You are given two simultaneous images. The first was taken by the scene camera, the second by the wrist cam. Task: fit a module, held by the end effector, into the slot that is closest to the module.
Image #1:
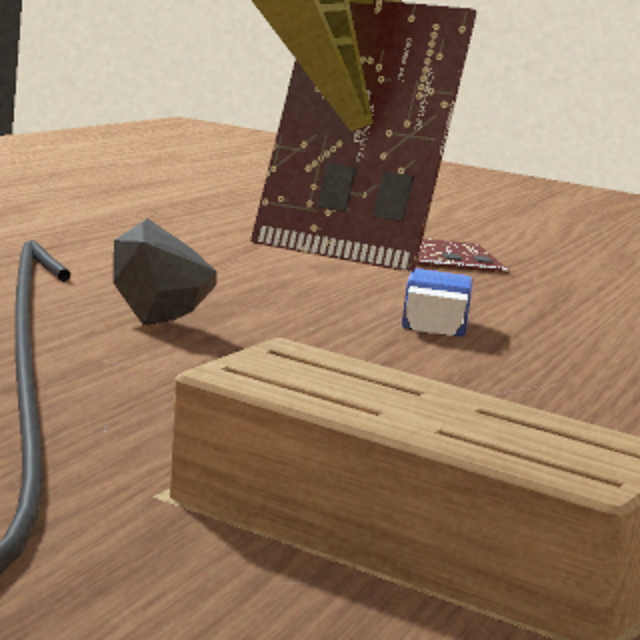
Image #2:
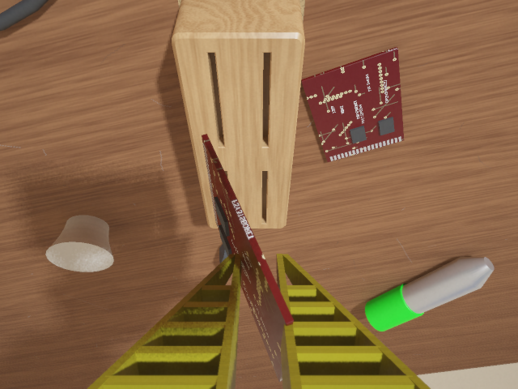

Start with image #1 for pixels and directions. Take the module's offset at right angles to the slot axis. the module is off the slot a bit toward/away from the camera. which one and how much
toward, 3 mm
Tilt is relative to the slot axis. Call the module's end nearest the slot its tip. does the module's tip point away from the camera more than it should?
no
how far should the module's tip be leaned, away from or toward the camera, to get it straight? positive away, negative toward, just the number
+20°
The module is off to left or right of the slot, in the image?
Right
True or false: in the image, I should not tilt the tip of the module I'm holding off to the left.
True
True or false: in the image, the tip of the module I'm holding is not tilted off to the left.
False
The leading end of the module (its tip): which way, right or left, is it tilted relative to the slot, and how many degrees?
Left, 9°
